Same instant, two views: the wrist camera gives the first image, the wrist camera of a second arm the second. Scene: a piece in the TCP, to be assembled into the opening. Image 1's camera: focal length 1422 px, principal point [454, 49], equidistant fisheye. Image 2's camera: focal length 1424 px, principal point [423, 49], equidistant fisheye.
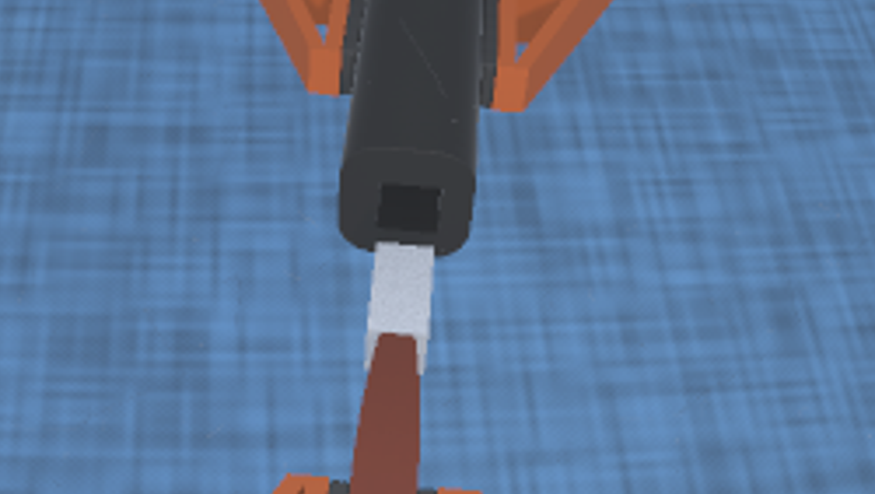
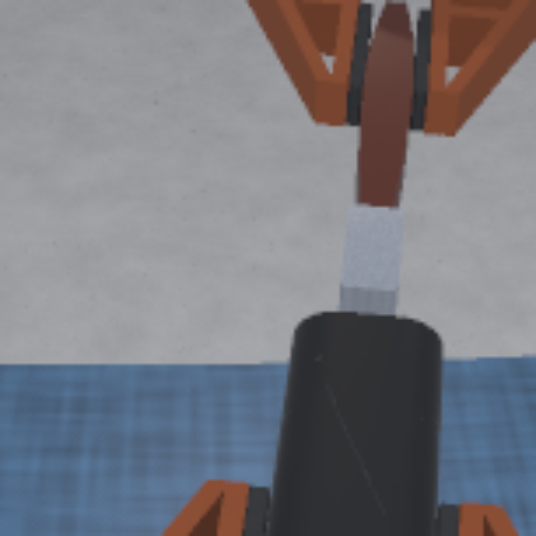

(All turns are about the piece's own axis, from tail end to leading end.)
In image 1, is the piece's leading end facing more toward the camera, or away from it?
Away
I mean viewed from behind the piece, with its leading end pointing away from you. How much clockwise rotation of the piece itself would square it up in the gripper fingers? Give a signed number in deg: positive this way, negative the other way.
0
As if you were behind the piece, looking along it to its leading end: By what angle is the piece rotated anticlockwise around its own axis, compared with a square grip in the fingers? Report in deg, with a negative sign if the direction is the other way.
0
